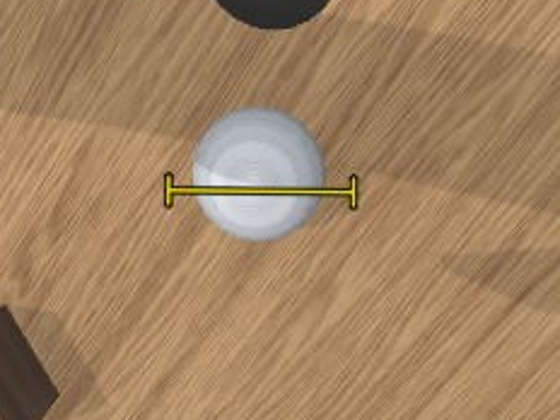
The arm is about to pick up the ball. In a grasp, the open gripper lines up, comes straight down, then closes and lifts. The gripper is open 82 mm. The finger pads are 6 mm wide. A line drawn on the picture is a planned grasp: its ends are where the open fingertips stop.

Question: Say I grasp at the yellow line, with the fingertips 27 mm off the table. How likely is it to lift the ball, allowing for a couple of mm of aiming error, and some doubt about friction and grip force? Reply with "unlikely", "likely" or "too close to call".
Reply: likely
